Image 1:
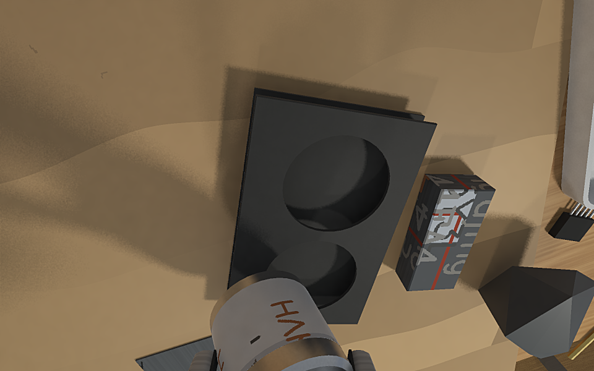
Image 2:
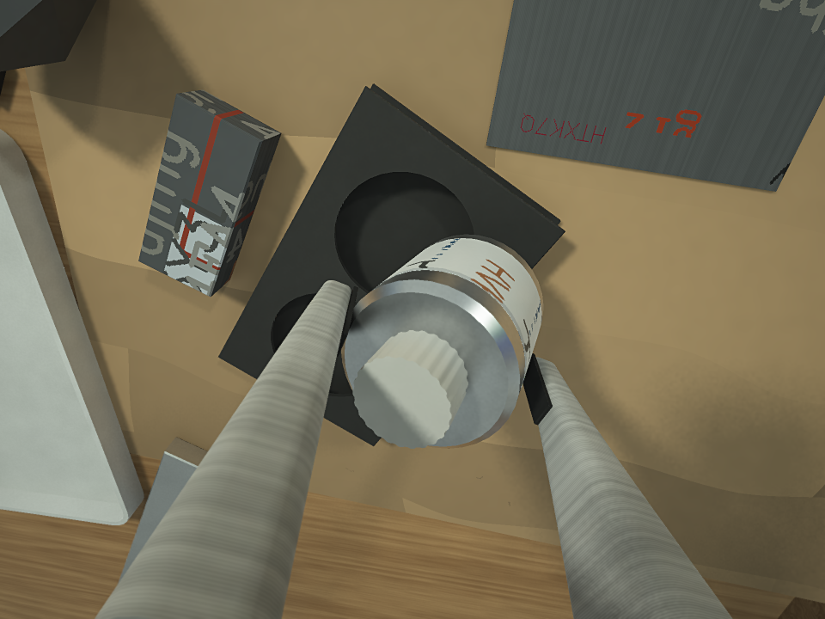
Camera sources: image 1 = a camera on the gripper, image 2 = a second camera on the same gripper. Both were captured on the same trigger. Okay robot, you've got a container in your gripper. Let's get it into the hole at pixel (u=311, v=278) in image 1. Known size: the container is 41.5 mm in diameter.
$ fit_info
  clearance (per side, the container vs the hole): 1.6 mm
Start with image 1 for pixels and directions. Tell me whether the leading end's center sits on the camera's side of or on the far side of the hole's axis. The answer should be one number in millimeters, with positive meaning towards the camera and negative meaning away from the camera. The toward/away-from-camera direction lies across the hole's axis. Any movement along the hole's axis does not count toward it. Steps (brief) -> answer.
Image 1: leading end at (258, 306), hole at (311, 278)
Image 2: leading end at (472, 301), hole at (403, 243)
Let g be the gap along the axis, d the offset away from image 1's camera, and s the offset to the right in image 1
s ≈ -24.9 mm
In image 1 it looks 5.4 mm out along the axis: 0.72 g + 0.69 d + 0.07 s = 5.4
In image 2 it looks 7.5 mm out along the axis: 0.39 g - 0.92 d + 0.1 s = 7.5
Solving: g = 14.5 mm, d = -4.7 mm
Final answer: 4.7
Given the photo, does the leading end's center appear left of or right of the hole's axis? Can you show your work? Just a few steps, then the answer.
Leading end at (258, 306), hole at (311, 278)
Gap along the axis ≈ 14.5 mm
Pushed straight in, it lands at (257, 281)
Its miss has a component of 53.8 px left
Scale that way ≈ 2.16 px/mm
Offset = 53.8 / 2.16 = 24.9 mm
Final answer: left
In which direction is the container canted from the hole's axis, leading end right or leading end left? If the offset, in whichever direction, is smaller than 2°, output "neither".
left
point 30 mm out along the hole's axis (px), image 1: (325, 333)
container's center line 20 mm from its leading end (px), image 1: (274, 346)
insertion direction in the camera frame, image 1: [-0.16, -0.48, 0.87]
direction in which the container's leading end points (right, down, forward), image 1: [-0.40, -0.44, 0.81]
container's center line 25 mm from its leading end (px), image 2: (447, 337)
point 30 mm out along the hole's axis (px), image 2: (385, 284)
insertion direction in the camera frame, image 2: [0.12, -0.47, 0.87]
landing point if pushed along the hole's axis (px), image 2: (473, 280)
